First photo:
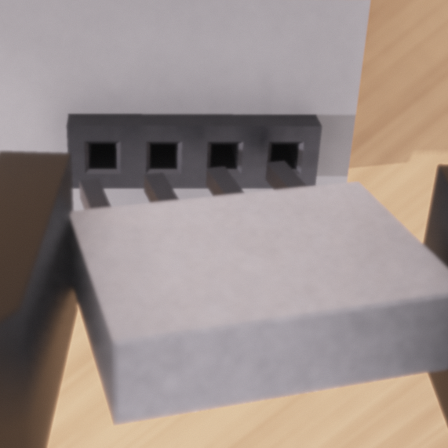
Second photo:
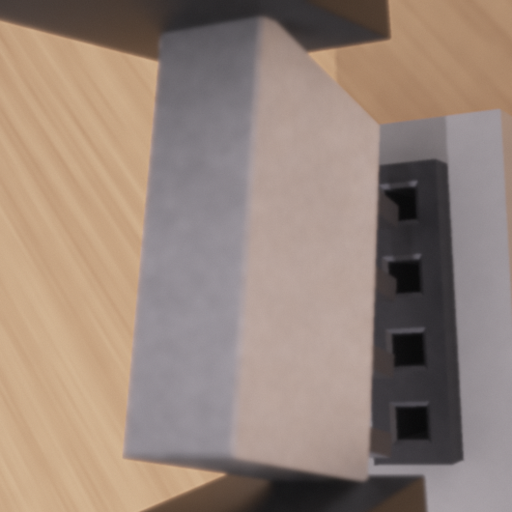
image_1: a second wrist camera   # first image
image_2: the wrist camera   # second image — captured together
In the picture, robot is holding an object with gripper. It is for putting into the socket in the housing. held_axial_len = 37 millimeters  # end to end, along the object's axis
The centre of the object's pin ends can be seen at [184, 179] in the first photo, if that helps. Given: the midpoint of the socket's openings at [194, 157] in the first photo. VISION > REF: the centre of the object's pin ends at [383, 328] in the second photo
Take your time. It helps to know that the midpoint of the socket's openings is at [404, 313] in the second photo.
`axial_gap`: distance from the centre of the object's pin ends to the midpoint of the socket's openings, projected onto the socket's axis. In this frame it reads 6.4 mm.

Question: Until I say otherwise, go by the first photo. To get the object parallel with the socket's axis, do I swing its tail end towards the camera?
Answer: yes

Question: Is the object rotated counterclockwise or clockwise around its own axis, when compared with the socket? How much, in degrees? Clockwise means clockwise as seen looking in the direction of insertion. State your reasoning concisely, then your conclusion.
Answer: Across its leading end, its midline runs from [79, 189] to [283, 169]
Matched to the socket, that would run from [79, 189] to [283, 169]
So it's rolled about 0°
So: 0°

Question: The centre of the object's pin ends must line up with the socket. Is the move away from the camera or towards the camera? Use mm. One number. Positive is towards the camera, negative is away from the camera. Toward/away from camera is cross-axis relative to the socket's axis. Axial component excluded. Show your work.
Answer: The first photo: leading end at [184, 179], socket at [194, 157]
The second photo: leading end at [383, 328], socket at [404, 313]
Let g be the gap along the axis, d the offset away from the first photo's camera, and s the offset to the right in the first photo
s ≈ -1.6 mm
In the first photo it looks 2.4 mm out along the axis: 0.42 g + 0.91 d + 0.02 s = 2.4
In the second photo it looks 2.1 mm out along the axis: 0.35 g - 0.92 d + 0.19 s = 2.1
Solving: g = 6.3 mm, d = -0.2 mm
So: -0.2

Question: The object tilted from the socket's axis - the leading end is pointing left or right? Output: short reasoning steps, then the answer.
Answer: Leading end at [184, 179]
30 mm back along its center line: [269, 313]
If it were straight, that would be at [202, 317]
The difference has a component of 67.3 px right
At about 10.57 px/mm, that's 67.3 / 10.57 = 6.4 mm
Its tail end leans asin(6.4 / 30) = 12° that way, so its leading end points left
So: left

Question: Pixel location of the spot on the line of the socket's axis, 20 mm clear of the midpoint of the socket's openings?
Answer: [206, 232]

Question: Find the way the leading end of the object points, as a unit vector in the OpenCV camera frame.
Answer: [-0.27, -0.47, 0.84]

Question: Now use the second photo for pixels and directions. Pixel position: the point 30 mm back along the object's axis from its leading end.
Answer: [241, 252]

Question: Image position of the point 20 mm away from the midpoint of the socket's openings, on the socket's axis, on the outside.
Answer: [327, 313]

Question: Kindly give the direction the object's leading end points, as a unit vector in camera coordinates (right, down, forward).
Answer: [0.37, 0.24, 0.90]

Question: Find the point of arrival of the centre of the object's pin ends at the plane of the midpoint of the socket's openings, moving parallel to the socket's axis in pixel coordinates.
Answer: [405, 327]

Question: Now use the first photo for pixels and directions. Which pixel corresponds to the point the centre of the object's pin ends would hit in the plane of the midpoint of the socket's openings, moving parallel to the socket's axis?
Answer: [182, 158]
